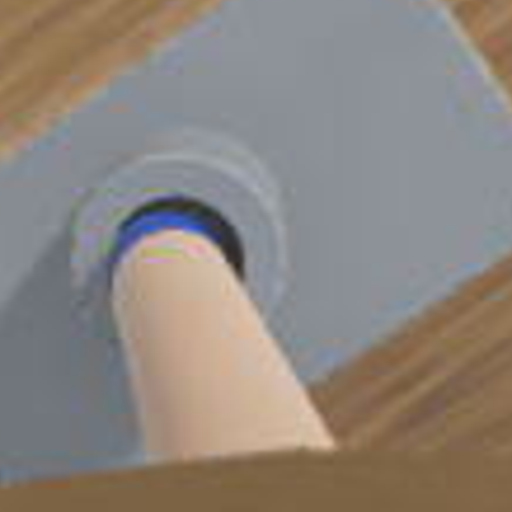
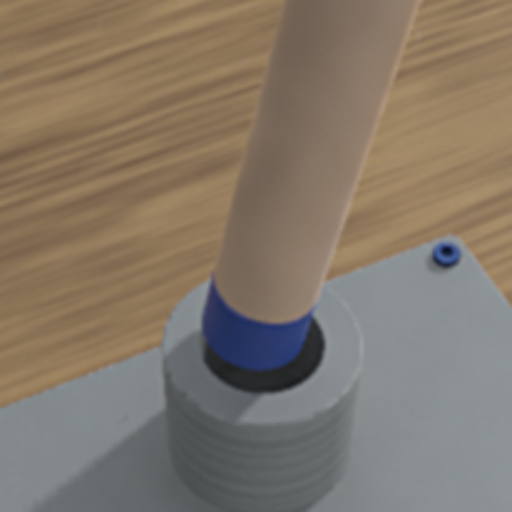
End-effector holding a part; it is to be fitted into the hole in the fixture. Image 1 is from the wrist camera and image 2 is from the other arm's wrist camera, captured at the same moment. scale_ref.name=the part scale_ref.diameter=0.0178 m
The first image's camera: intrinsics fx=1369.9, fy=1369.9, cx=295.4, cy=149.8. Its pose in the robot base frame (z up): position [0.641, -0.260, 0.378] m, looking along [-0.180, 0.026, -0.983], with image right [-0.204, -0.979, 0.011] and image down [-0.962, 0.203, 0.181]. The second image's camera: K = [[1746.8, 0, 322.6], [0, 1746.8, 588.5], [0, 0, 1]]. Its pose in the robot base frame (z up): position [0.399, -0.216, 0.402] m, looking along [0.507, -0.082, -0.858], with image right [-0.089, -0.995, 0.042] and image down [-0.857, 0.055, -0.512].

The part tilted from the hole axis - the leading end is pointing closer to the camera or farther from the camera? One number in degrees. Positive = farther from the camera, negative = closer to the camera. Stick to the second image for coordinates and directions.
0

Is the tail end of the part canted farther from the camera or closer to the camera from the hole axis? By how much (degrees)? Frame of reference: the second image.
0°

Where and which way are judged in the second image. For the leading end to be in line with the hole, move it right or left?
Right

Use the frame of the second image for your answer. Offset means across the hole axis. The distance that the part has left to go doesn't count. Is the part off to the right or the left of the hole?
It's off to the left.

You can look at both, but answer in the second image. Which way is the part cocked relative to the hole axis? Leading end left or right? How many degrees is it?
Left, 10°

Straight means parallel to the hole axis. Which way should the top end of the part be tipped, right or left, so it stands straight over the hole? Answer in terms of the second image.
It should be tipped left.
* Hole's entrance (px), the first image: (177, 261)
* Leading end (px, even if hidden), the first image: (163, 267)
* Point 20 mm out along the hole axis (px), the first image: (167, 297)
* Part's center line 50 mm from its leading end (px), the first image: (203, 365)
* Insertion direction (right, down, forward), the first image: [-0.01, -0.18, 0.98]
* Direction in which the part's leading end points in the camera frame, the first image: [-0.19, -0.16, 0.97]
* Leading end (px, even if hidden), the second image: (251, 331)
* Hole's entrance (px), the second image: (262, 343)
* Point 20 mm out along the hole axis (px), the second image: (264, 266)
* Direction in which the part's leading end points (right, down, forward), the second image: [-0.22, 0.50, 0.84]
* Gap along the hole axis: 3 mm
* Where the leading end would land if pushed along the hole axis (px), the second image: (251, 342)
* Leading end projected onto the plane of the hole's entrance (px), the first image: (164, 262)

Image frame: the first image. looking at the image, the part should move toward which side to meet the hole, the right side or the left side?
the right side

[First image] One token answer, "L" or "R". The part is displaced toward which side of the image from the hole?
L
